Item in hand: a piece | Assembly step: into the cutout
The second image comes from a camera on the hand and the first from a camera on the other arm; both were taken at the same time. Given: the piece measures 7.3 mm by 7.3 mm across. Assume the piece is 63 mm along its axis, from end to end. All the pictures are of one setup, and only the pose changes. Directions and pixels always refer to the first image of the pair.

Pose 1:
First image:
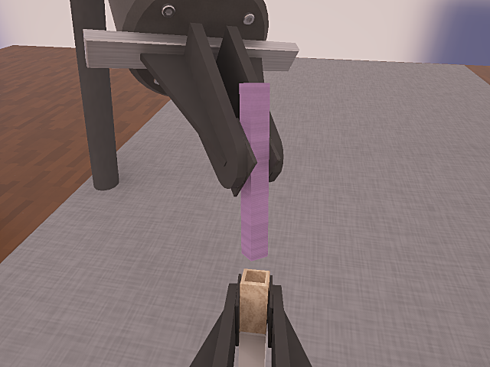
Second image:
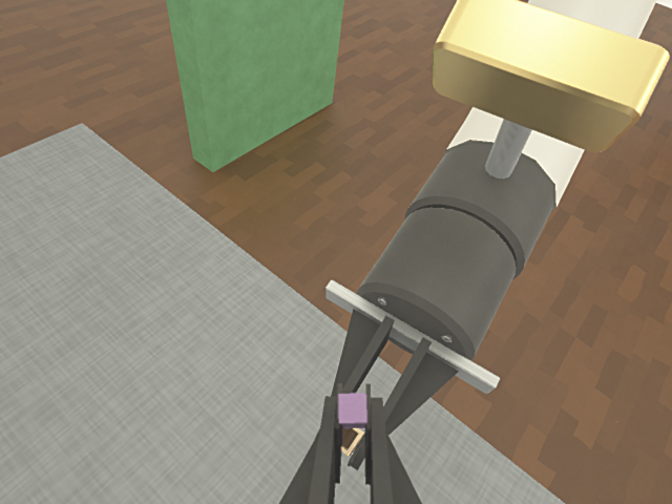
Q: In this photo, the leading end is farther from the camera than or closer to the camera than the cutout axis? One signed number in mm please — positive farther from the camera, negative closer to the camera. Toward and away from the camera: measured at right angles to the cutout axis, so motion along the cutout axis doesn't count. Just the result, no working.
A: -7.3

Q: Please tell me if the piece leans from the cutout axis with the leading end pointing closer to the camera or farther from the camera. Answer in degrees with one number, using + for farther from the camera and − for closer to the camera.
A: 0
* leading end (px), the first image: (254, 254)
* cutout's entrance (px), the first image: (255, 276)

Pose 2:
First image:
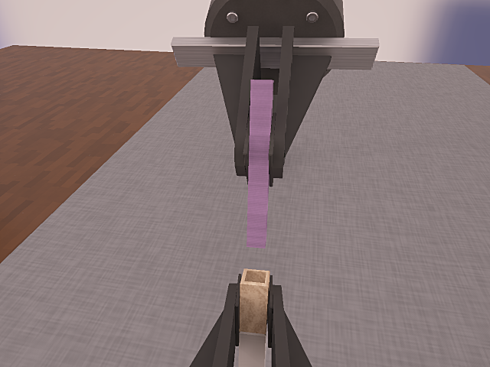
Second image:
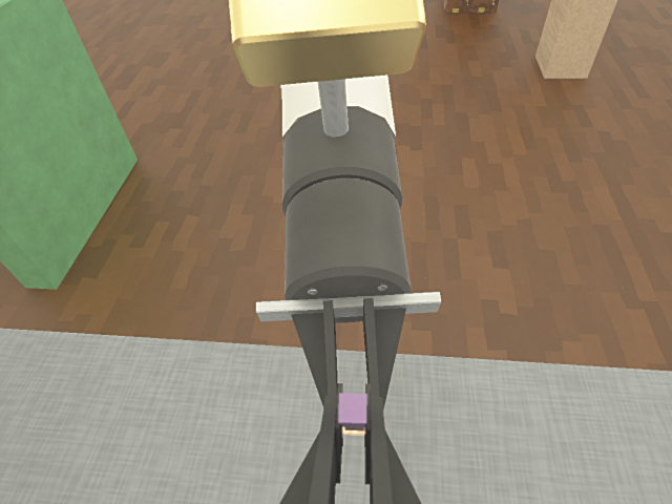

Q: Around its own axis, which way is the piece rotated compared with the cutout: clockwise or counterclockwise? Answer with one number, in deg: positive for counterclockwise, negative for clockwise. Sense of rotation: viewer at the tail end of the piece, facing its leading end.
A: 0

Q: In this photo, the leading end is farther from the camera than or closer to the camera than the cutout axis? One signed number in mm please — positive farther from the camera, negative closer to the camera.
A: 0.0

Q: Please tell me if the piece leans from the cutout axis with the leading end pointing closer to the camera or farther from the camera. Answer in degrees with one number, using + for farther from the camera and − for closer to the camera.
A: 0
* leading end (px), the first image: (256, 243)
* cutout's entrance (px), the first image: (255, 276)

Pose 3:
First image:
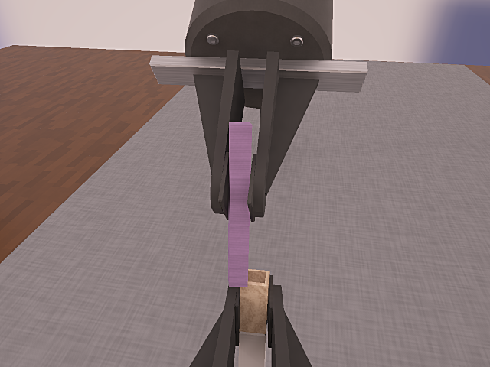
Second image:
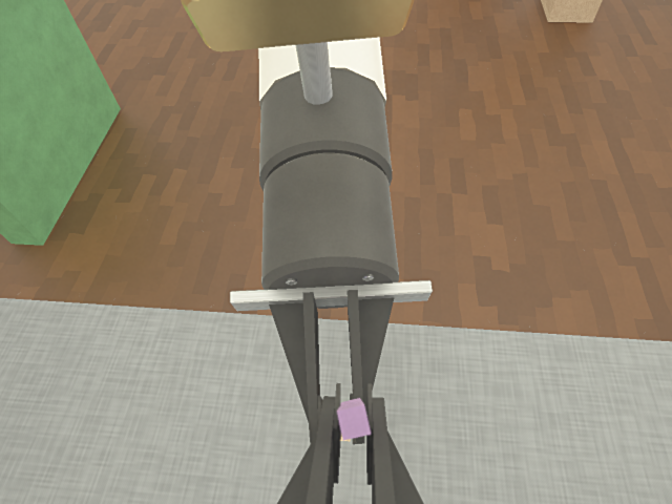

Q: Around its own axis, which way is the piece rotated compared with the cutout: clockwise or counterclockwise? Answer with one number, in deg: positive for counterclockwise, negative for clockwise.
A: 14

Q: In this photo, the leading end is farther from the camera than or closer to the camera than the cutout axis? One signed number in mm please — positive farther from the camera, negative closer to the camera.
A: -5.3

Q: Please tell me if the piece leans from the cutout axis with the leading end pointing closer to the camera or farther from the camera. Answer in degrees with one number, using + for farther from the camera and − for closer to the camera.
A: 0
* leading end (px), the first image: (237, 281)
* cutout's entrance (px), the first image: (255, 276)

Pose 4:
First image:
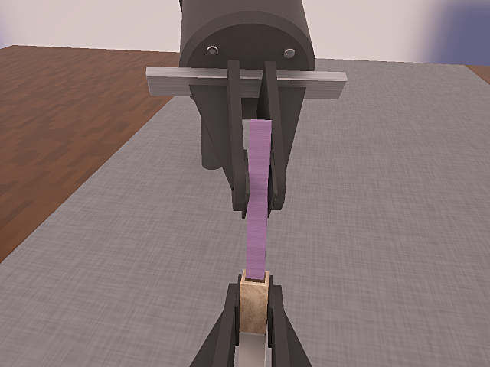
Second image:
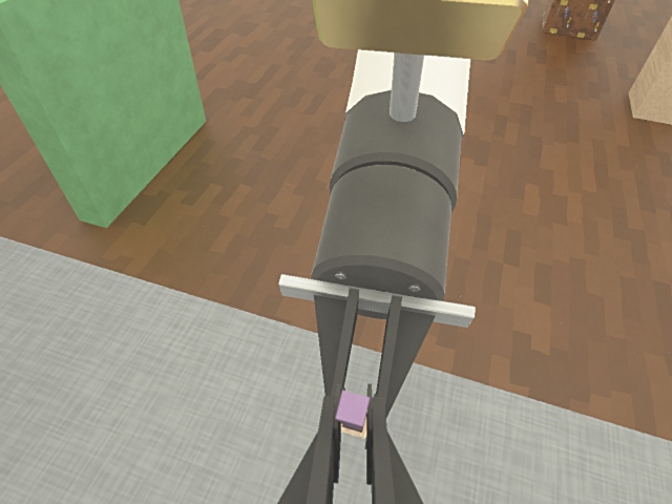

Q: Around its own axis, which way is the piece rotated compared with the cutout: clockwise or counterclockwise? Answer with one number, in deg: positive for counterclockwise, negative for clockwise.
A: 0

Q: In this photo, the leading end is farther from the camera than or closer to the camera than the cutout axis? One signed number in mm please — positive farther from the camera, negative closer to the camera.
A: -0.1

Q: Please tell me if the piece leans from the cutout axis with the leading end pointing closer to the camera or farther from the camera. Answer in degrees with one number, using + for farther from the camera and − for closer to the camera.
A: 0
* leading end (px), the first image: (255, 273)
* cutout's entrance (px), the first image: (255, 276)

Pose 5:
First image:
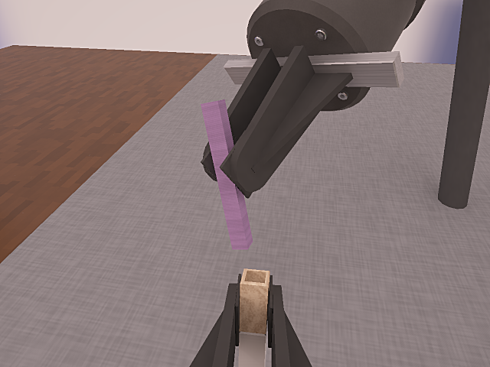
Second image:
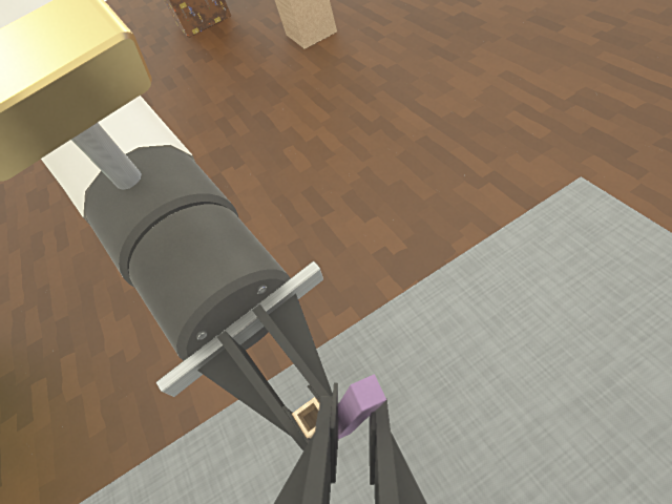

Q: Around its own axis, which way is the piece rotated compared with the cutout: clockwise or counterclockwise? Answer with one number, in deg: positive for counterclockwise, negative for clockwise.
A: -11

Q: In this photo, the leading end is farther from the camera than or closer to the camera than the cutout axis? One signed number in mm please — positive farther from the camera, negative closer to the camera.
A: 11.1

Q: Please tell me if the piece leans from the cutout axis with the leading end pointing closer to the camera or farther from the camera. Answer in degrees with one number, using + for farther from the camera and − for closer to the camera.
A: -1
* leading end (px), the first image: (242, 245)
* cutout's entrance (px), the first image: (255, 276)

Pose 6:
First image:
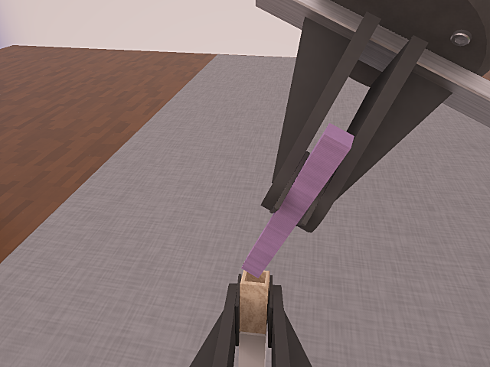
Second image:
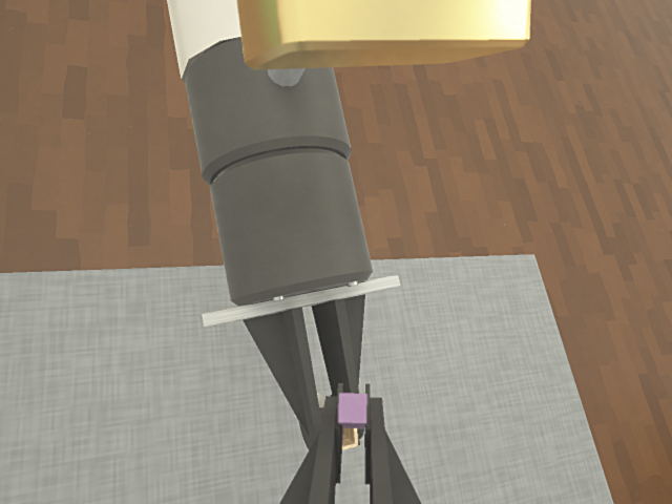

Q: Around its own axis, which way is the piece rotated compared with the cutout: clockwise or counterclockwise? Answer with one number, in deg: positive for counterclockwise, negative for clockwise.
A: -11

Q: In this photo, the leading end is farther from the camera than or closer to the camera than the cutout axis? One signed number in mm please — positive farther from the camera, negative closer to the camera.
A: -10.2

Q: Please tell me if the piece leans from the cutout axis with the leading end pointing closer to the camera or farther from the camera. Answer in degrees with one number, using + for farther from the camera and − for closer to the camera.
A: 25
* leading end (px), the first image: (253, 266)
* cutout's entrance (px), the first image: (255, 276)
